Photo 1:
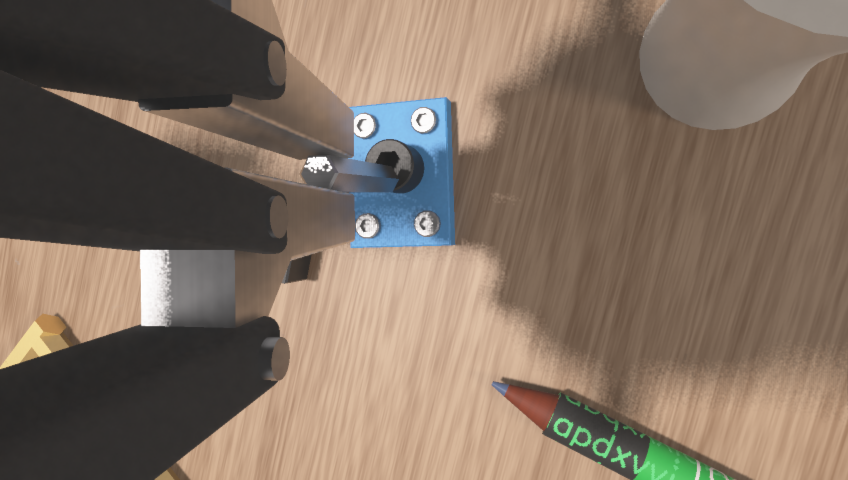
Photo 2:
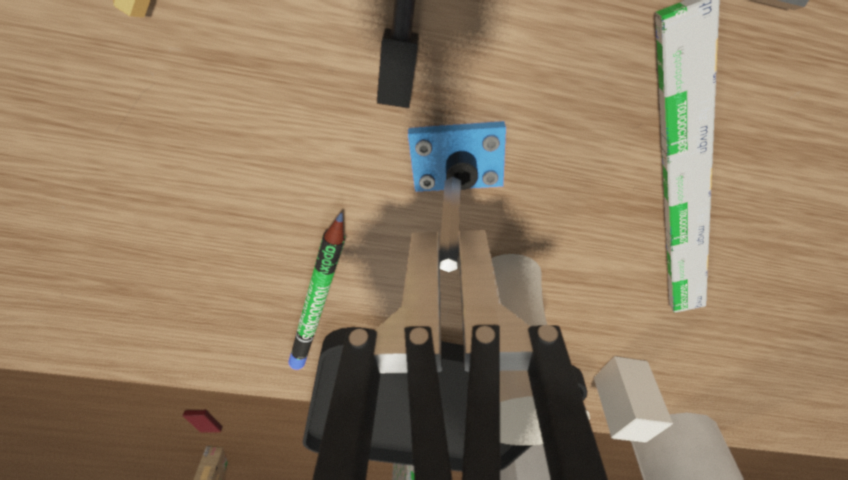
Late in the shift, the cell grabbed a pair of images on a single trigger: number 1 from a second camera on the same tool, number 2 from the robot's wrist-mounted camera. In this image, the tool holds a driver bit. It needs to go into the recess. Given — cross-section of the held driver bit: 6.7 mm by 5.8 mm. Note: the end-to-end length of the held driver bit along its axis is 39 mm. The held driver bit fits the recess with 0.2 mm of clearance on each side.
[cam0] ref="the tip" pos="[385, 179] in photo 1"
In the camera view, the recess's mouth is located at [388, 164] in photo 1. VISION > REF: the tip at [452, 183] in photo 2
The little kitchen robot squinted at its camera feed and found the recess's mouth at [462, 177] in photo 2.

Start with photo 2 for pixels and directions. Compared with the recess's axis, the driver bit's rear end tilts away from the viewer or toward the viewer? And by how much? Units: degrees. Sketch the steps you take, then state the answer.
If it were straight, the driver bit would be seen about 36° from end-on
It's seen about 40° from end-on
Its rear end leans 40 - 36 = 4° away from the viewer, so its tip points toward the viewer
=> 4° away
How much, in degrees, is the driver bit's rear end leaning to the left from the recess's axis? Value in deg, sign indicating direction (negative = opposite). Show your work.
Tip at [452, 183]
30 mm back along its center line: [449, 243]
If it were straight, that would be at [455, 238]
The difference has a component of 6.2 px to the left
At about 3.11 px/mm, that's 6.2 / 3.11 = 2.0 mm
Its rear end leans asin(2.0 / 30) = 4° that way, so its tip points to the right
=> 4
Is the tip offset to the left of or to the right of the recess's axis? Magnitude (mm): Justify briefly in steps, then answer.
Tip at [452, 183], recess at [462, 177]
Gap along the axis ≈ 3.0 mm
Pushed straight in, it lands at [452, 178]
Its miss has a component of 9.8 px to the left
Scale that way ≈ 2.67 px/mm
Offset = 9.8 / 2.67 = 3.7 mm
=> 3.7 mm left
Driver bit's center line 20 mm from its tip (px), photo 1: [357, 176]
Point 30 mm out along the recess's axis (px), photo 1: [332, 146]
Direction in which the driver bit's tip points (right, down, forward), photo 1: [0.21, -0.08, 0.98]
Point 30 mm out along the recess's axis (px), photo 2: [466, 230]
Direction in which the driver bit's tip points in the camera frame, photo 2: [0.08, -0.74, 0.67]
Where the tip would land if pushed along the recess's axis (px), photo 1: [389, 180]
